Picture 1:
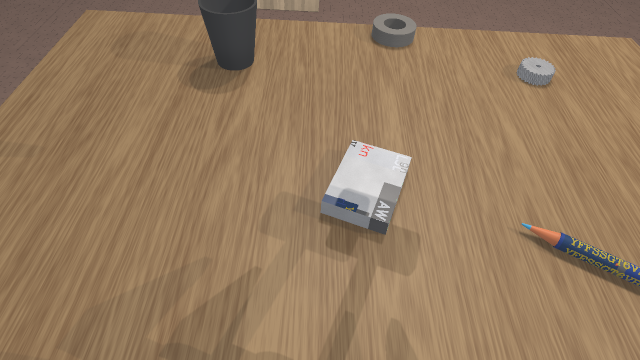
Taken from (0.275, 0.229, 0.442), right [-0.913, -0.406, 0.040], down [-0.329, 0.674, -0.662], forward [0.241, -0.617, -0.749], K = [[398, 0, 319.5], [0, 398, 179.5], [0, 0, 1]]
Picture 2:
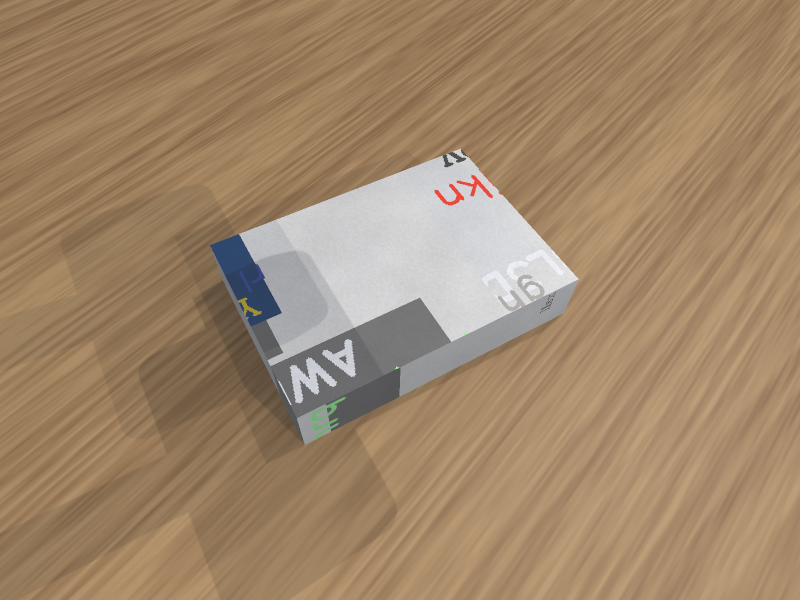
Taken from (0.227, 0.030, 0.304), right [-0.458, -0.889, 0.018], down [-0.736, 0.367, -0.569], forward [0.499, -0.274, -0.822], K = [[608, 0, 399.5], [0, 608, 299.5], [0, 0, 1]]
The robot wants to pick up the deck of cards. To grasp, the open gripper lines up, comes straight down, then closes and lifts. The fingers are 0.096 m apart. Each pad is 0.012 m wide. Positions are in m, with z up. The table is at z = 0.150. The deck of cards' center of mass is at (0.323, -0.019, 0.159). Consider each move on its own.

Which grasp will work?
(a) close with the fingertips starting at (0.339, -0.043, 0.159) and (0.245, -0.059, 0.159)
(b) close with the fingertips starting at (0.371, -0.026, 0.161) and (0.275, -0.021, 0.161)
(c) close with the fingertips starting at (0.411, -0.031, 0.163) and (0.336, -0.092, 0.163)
(b)

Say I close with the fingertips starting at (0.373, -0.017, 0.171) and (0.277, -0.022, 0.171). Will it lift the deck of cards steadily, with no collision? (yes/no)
no
